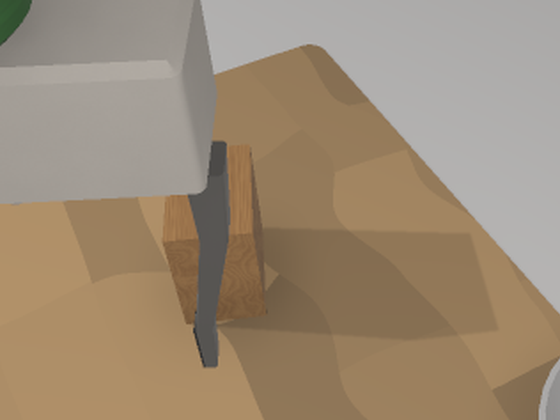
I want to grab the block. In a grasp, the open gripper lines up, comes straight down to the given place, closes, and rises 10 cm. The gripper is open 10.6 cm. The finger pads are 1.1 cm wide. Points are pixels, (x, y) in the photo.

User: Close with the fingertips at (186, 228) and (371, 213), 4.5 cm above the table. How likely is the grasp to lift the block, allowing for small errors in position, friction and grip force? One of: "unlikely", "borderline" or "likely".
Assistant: unlikely
